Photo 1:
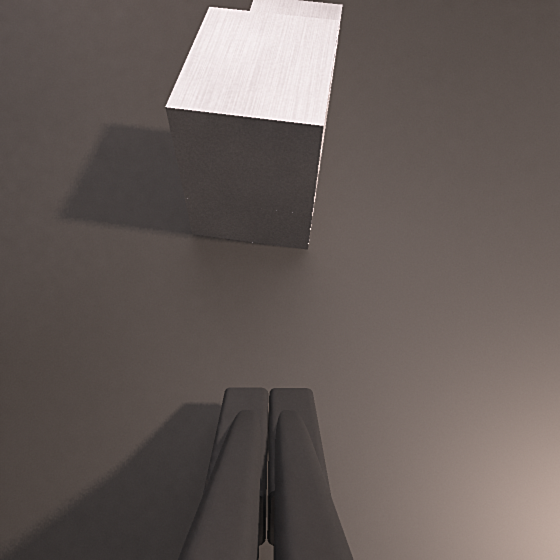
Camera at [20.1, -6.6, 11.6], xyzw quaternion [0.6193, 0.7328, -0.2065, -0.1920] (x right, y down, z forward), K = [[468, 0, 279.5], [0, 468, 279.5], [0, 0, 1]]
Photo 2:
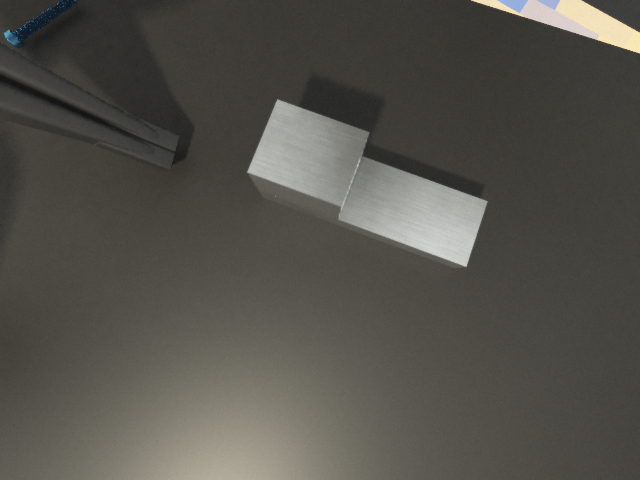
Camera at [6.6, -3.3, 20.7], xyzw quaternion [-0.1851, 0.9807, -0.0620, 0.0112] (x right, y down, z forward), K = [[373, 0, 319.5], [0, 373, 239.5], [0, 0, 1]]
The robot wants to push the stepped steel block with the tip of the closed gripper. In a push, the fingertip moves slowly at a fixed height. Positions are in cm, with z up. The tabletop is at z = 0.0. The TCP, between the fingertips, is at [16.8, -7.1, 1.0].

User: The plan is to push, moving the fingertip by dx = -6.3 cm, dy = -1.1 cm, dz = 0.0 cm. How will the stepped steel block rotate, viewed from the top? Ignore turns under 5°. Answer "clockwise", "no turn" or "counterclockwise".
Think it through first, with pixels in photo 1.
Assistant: The push goes from [268, 407] to [267, 199].
In photo 1, it goes mostly up.
The center of mass is at [271, 106]. Projected to the push's height, it's at [271, 127].
The push's line passes through the center of mass.
Pushing up, through the center of mass, slides it with almost no turn.
Answer: no turn

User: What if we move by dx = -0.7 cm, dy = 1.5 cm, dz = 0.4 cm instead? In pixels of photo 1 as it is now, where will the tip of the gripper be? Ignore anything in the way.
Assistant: [337, 381]

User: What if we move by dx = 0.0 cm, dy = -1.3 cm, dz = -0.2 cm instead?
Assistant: [212, 400]

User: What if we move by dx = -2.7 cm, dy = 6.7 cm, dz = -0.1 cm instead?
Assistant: [548, 347]

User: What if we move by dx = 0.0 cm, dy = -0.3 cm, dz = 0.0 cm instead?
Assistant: [255, 405]

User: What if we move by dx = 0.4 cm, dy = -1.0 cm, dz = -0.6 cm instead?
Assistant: [225, 425]
